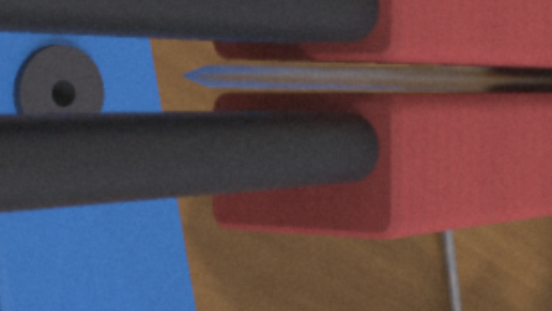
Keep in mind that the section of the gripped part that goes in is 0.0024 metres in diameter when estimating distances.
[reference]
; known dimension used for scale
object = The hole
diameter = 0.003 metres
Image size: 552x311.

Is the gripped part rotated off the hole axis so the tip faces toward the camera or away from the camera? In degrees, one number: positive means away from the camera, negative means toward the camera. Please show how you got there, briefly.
If it were straight, the gripped part would be seen about 44° from end-on
It's seen about 44° from end-on
Its tail end leans 44 - 44 = 0°
=> 0

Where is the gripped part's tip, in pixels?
[184, 75]

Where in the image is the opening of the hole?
[63, 93]

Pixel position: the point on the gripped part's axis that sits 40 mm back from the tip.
[507, 79]

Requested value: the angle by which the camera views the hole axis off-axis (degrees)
40 degrees

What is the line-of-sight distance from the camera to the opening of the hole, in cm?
17.6 cm

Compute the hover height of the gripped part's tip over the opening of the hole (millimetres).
17.3 mm

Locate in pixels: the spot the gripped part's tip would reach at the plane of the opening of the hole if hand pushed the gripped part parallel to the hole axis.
[63, 73]

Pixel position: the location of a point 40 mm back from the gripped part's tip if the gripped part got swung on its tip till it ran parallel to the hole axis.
[507, 79]
